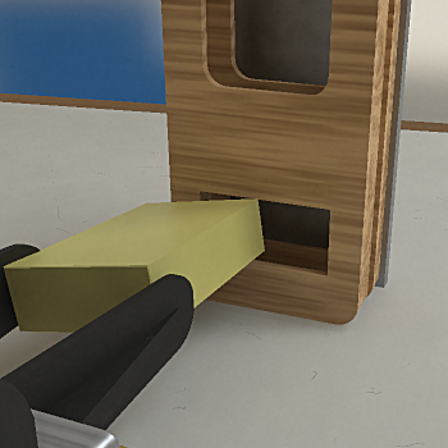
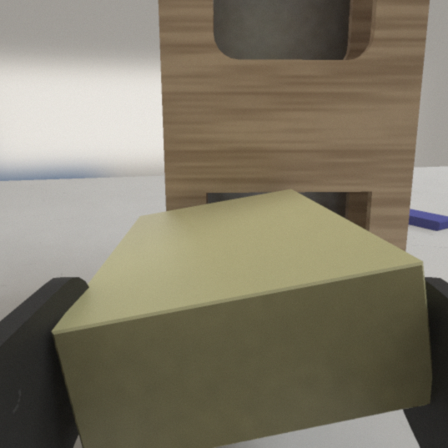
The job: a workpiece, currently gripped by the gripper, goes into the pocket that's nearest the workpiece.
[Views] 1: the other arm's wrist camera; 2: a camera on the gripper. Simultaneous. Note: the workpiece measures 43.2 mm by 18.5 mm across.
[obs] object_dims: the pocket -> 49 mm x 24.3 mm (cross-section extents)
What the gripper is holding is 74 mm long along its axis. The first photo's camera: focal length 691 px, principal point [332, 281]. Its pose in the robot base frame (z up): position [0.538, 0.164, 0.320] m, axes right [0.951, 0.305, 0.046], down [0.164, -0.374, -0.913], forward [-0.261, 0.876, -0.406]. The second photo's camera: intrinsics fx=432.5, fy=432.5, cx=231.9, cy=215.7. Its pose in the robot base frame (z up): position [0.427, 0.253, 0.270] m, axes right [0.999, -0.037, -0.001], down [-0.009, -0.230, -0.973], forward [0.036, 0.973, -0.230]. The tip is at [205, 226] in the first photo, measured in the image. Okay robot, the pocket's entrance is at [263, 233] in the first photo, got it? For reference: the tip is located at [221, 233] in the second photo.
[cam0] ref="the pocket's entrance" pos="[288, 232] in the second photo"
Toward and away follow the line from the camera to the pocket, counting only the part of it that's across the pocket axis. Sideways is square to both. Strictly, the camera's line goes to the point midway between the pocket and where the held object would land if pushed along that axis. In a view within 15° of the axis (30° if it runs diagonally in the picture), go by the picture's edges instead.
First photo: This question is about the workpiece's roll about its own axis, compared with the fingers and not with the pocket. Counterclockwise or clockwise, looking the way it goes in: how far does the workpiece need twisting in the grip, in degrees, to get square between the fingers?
clockwise, 10 degrees

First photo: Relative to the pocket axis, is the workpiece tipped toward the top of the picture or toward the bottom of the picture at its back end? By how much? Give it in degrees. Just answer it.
1 degree up

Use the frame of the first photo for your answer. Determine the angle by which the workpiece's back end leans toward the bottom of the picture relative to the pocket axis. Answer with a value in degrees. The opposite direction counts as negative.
-1

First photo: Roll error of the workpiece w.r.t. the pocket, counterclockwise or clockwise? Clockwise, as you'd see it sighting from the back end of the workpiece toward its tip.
Counterclockwise

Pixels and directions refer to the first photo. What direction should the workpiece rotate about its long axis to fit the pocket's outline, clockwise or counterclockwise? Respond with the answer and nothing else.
Clockwise

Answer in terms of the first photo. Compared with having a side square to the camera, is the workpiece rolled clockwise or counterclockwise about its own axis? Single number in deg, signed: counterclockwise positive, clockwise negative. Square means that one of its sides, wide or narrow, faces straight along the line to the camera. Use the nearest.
-26

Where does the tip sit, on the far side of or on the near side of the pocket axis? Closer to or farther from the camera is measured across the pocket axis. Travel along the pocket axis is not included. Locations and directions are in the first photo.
Far side

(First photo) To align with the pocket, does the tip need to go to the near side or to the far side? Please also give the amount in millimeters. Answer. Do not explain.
15 mm to the near side

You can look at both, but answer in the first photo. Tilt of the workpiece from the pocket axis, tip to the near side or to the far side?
Far side

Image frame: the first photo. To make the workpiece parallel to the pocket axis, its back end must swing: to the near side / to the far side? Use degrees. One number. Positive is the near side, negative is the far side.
-4

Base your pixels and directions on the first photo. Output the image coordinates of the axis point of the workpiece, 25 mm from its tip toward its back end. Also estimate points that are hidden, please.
[171, 246]

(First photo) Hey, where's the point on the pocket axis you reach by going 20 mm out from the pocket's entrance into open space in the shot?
[239, 252]

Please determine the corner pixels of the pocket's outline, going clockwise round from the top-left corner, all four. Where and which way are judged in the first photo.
[199, 191], [330, 209], [327, 275], [201, 254]

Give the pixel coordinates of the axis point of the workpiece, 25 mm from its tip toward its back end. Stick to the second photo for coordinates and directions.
[227, 257]

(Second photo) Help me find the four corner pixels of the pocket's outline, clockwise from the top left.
[206, 192], [372, 191], [366, 269], [207, 271]

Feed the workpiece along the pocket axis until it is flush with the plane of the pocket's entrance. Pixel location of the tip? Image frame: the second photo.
[221, 229]

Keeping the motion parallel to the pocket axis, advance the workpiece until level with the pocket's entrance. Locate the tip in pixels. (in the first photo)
[211, 221]
